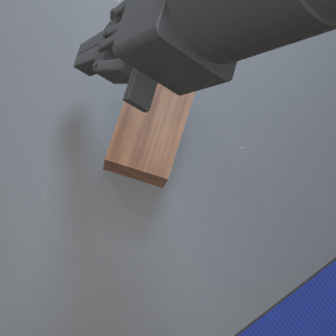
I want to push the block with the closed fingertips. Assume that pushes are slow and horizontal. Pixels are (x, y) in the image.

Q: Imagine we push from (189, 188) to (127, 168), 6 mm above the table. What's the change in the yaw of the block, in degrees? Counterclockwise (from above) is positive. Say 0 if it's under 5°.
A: -37

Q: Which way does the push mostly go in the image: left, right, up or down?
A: left
